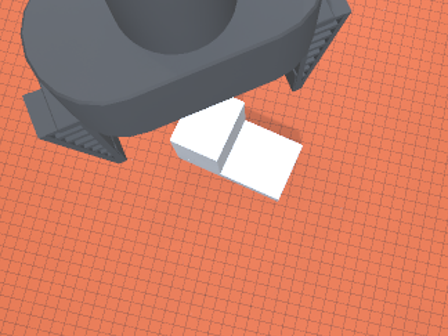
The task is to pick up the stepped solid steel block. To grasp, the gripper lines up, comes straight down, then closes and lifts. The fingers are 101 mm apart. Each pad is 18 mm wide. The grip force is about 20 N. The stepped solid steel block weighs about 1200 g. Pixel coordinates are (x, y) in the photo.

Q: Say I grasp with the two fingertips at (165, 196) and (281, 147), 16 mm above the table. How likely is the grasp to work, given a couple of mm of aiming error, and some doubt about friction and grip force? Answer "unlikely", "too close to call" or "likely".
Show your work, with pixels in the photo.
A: Way in: clear.
The fingers overlap it by 47 mm from their tips.
They meet a corner or a slope.
That's too steep for friction to hold.
Answer: unlikely
